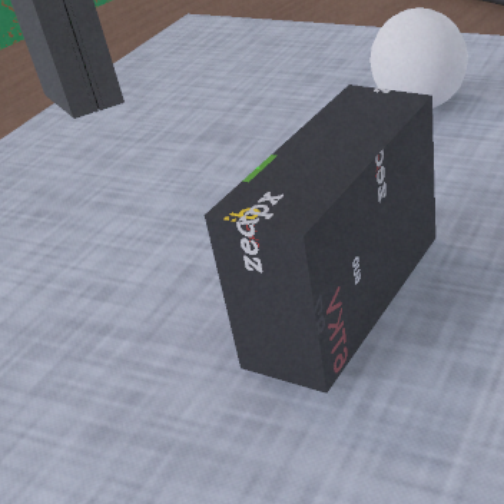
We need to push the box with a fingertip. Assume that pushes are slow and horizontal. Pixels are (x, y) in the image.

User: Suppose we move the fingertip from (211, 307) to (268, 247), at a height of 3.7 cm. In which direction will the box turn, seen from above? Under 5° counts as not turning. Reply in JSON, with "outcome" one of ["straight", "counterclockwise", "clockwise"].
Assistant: {"outcome": "straight"}
